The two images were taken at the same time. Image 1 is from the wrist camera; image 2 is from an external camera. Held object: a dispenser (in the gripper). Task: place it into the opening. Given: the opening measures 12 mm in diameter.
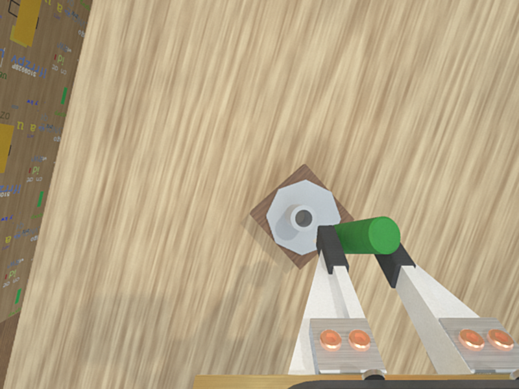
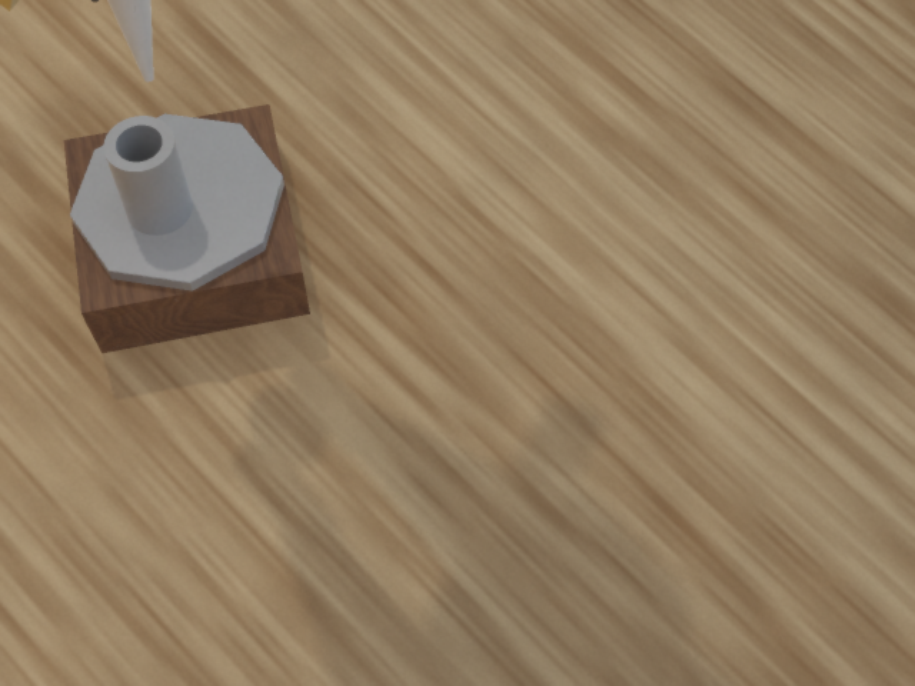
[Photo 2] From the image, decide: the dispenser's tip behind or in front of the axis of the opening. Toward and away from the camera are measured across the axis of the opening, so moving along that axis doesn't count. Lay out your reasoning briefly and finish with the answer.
Photo 2: tip at (149, 79), opening at (139, 143)
Photo 1: tip at (314, 241), opening at (303, 218)
Let g be the gap along the axis, d the offset away from photo 2's camera, and s the offset to the right in photo 2
s ≈ 6.9 mm
In photo 2 it looks 13.7 mm out along the axis: 0.64 g + 0.77 d - 0.01 s = 13.7
In photo 1 it looks 9.9 mm across the axis (down is positive): -0.94 d + 0.34 s = 9.9
Solving: g = 31.2 mm, d = -8.0 mm
So: in front
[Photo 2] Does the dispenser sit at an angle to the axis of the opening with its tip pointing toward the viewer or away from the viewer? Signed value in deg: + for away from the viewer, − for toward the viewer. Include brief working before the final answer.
If it were straight, the dispenser would be seen about 42° from end-on
It's seen about 59° from end-on
Its tail end leans 59 - 42 = 17° away from the viewer, so its tip points toward the viewer
So: -17
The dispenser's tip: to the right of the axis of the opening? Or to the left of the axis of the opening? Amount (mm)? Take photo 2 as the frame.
6.9 mm right
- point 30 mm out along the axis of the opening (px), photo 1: (314, 222)
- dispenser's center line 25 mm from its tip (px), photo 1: (336, 239)
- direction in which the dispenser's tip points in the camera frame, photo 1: [-0.28, 0.18, 0.94]
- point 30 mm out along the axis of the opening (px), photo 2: (114, 65)
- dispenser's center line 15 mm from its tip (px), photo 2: (135, 23)
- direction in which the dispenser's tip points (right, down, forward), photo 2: [0.06, 0.73, 0.68]
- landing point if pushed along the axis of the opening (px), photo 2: (172, 159)
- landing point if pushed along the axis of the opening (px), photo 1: (303, 233)
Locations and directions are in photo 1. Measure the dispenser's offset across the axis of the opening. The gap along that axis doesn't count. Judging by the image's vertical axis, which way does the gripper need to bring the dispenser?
Up
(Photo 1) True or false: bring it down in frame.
False
